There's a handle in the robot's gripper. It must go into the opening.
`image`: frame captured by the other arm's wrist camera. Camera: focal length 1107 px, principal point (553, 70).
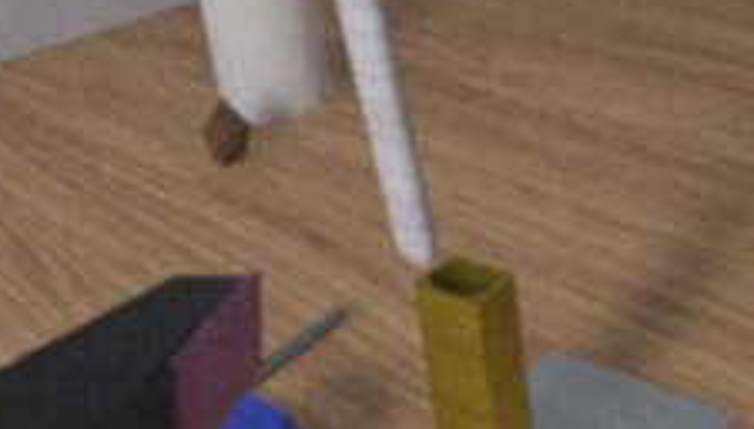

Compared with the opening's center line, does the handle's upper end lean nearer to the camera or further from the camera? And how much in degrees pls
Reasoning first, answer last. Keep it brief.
Lower end at (421, 258)
50 mm back along its center line: (375, 68)
If it were straight, that would be at (391, 60)
The difference has a component of 5.0 px nearer to the camera
At about 1.57 px/mm, that's 5.0 / 1.57 = 3.2 mm
Its upper end leans asin(3.2 / 50) = 4° that way, so its lower end points further from the camera
Final answer: 4° nearer
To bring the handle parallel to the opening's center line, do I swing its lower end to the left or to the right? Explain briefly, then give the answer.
Lower end at (421, 258)
50 mm back along its center line: (375, 68)
If it were straight, that would be at (391, 60)
The difference has a component of 15.8 px to the left
At about 4.66 px/mm, that's 15.8 / 4.66 = 3.4 mm
Its upper end leans asin(3.4 / 50) = 4° that way, so its lower end points to the right
Final answer: left
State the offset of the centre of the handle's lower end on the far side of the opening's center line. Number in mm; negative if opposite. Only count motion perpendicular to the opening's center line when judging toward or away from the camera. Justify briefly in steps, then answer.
Lower end at (421, 258), opening at (463, 278)
Gap along the axis ≈ 7.7 mm
Pushed straight in, it lands at (425, 286)
Its miss has a component of 2.2 px nearer to the camera
Scale that way ≈ 2.22 px/mm
Offset = 2.2 / 2.22 = 1.0 mm
Final answer: -1.0
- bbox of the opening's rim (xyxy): [429, 261, 498, 296]
